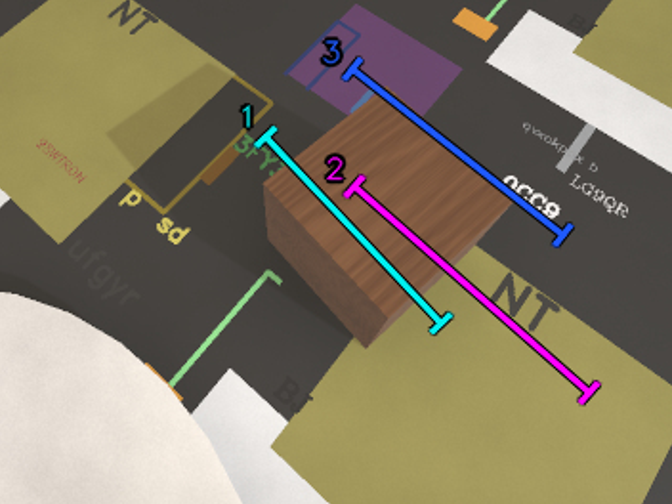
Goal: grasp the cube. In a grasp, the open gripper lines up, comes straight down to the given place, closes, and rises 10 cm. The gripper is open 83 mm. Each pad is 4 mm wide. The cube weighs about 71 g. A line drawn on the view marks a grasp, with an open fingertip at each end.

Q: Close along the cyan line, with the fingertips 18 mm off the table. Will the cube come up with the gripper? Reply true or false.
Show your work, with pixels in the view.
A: Open fingertips: (265, 137) and (441, 323)
Way in: clear.
The fingers overlap it by 31 mm from their tips.
Width at the pads: 48 mm
Once gripped, the pads press on it head-on.
Weight: about 71 g
Center of mass: (375, 221), 5 mm horizontally from the middle of where it's gripped
The pads can hold that.
Answer: true
